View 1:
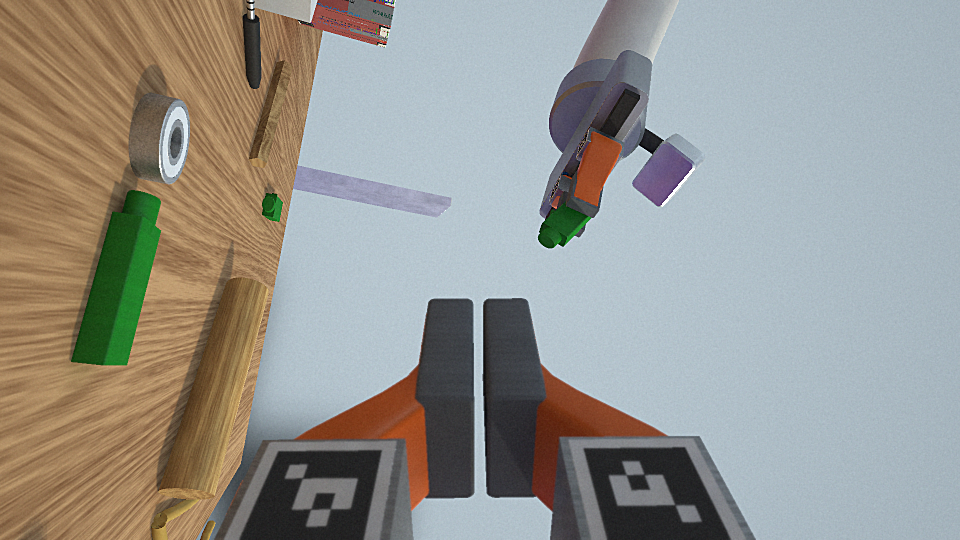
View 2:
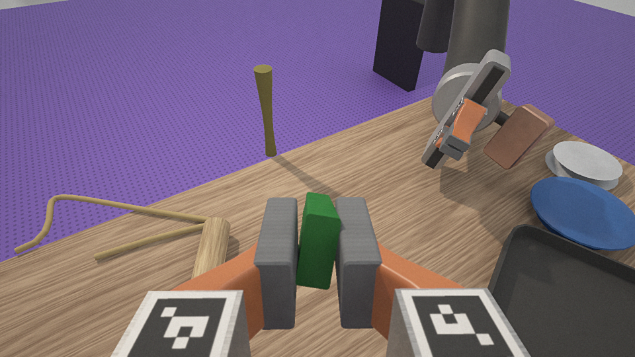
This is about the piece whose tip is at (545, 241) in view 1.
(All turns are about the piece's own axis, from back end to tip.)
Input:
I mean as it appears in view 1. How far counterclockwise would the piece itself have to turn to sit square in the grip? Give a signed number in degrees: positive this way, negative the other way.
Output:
-10

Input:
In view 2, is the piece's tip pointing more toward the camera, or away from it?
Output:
Away
